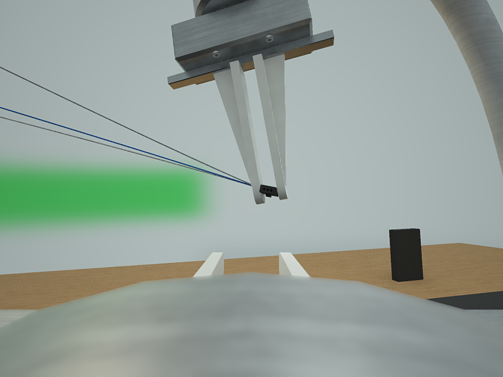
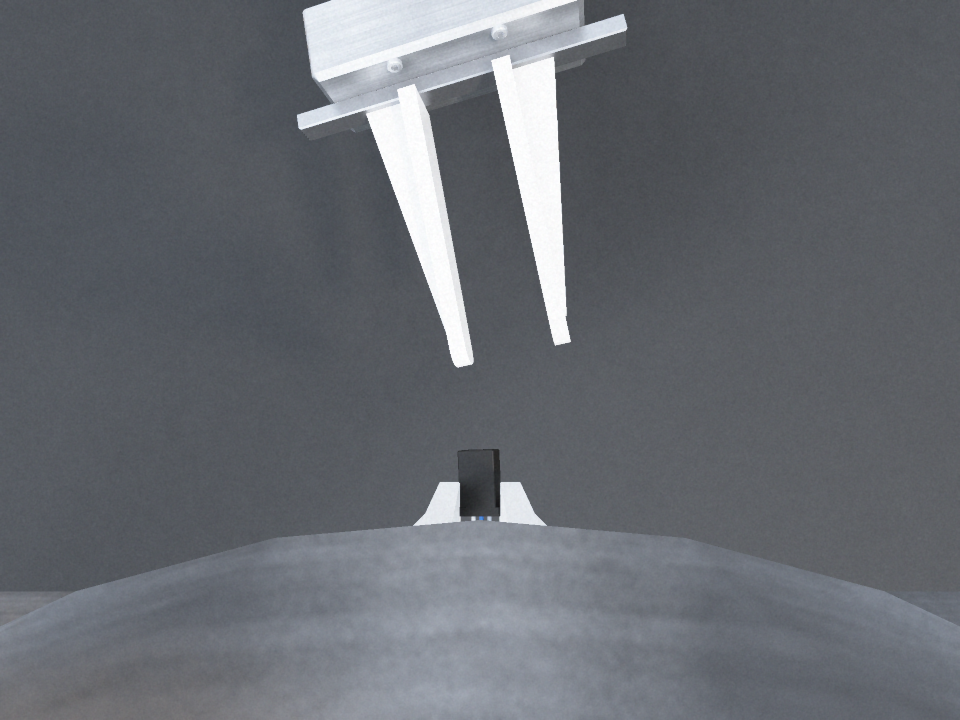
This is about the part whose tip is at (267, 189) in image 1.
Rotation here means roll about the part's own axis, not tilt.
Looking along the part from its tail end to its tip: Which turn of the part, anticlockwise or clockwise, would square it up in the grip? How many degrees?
22° clockwise
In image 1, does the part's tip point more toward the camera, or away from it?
toward
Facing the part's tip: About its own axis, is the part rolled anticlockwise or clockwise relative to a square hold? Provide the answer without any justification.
clockwise
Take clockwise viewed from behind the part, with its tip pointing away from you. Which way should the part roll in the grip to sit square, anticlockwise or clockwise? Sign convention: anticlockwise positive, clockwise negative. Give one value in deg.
-22
